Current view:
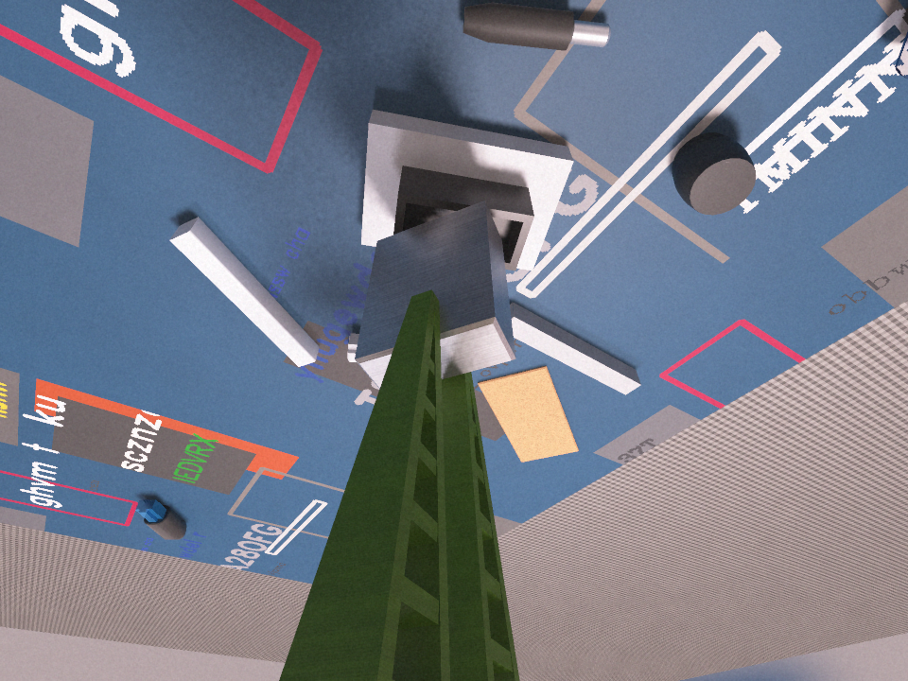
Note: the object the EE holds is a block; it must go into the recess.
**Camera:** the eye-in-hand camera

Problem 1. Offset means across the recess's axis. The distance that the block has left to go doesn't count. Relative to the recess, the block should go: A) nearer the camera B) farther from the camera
B
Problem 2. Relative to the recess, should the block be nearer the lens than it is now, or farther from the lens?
Farther
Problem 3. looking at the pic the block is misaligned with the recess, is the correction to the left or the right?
to the right
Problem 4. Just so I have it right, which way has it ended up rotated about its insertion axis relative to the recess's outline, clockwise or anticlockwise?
Anticlockwise
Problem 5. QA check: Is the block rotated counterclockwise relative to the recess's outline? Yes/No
Yes
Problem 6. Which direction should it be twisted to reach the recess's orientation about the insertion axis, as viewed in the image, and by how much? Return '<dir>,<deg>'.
clockwise,33.6
